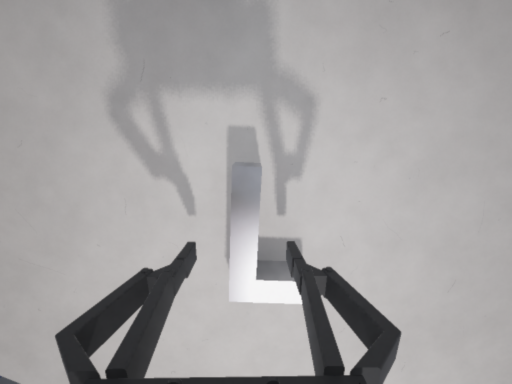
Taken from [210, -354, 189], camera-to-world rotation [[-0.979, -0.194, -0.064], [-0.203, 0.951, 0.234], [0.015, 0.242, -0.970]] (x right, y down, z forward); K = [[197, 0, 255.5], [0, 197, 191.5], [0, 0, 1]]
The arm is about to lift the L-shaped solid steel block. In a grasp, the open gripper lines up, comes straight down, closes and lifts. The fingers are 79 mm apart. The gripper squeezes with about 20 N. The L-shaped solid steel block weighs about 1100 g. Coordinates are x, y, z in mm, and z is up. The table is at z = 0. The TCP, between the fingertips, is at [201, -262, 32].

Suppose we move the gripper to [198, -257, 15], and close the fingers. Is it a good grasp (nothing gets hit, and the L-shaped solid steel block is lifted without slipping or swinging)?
Yes.

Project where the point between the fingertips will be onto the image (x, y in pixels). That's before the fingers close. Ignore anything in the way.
[245, 245]

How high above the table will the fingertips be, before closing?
15 mm

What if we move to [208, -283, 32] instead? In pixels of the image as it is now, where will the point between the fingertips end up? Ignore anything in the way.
[238, 226]
